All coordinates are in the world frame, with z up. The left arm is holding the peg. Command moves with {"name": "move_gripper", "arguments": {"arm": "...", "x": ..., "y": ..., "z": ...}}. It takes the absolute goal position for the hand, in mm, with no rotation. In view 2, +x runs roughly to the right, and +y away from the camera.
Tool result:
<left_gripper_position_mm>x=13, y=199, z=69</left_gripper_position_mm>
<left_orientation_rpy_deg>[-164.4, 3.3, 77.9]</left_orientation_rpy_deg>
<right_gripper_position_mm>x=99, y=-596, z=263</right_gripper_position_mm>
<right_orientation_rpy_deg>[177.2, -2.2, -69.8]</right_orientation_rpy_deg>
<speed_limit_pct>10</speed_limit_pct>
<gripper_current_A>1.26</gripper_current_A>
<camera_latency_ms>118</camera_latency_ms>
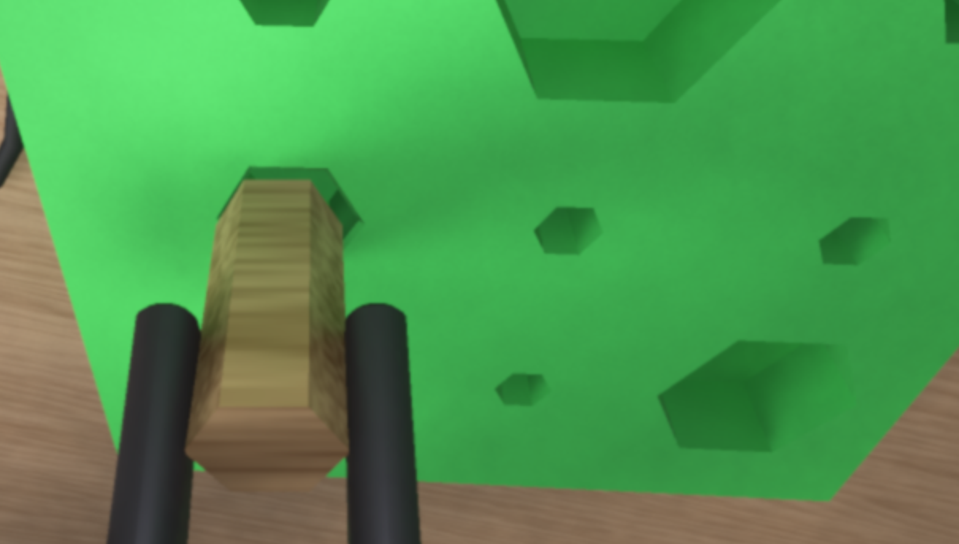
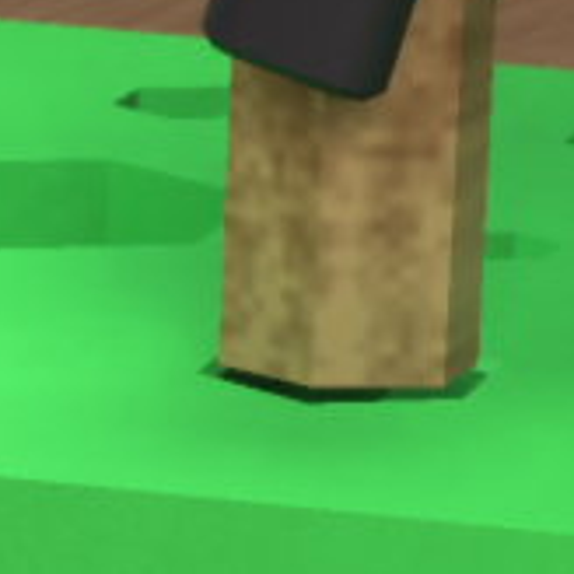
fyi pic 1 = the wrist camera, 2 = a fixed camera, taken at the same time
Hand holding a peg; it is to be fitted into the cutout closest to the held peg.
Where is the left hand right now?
x=13, y=199, z=69
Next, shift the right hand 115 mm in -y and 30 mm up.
{"name": "move_gripper", "arguments": {"arm": "right", "x": 99, "y": -711, "z": 293}}
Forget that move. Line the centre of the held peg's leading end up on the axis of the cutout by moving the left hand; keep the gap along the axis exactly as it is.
{"name": "move_gripper", "arguments": {"arm": "left", "x": 13, "y": 201, "z": 69}}
